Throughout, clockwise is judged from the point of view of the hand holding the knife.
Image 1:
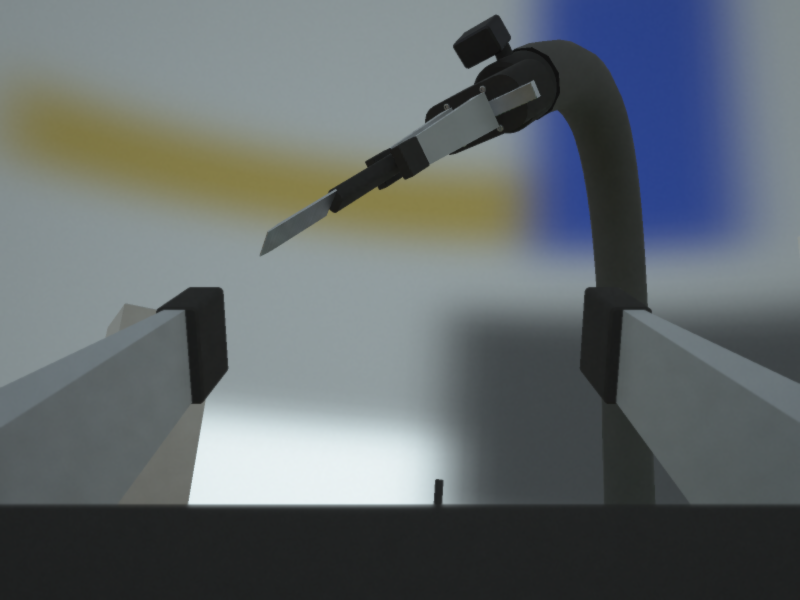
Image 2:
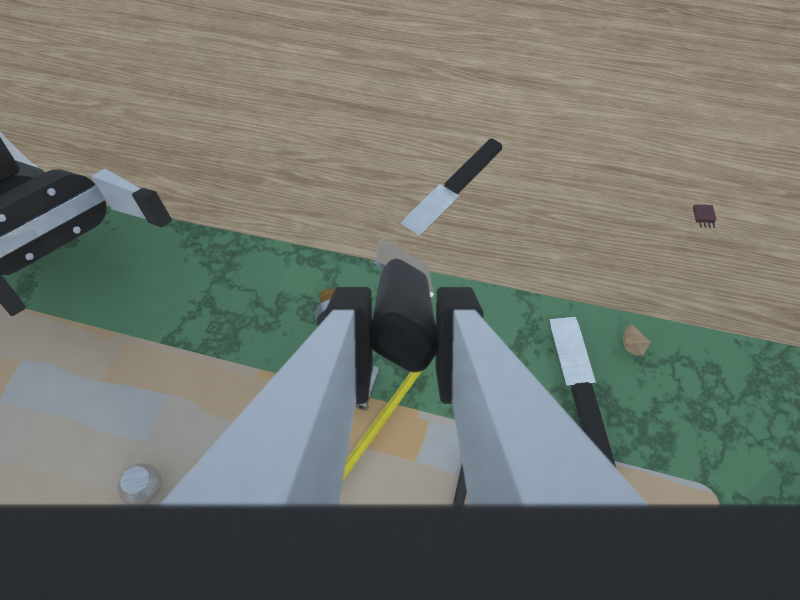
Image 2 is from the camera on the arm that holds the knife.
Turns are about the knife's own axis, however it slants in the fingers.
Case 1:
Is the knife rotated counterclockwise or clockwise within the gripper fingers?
Clockwise

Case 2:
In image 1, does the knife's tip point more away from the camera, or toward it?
Toward

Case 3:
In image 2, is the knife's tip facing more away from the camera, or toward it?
Away
